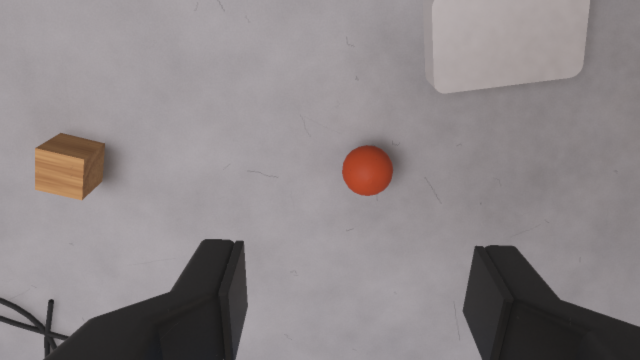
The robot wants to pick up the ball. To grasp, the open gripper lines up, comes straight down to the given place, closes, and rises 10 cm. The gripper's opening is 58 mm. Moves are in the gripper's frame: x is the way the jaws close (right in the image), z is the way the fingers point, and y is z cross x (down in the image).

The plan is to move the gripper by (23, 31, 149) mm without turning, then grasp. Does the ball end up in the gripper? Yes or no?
No
